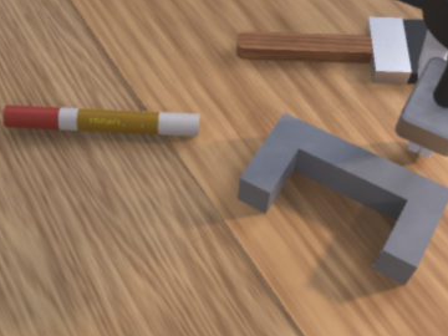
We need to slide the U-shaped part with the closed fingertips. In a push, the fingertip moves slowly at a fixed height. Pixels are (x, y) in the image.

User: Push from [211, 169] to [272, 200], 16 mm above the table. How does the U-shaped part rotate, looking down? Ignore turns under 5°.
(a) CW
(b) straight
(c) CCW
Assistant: c
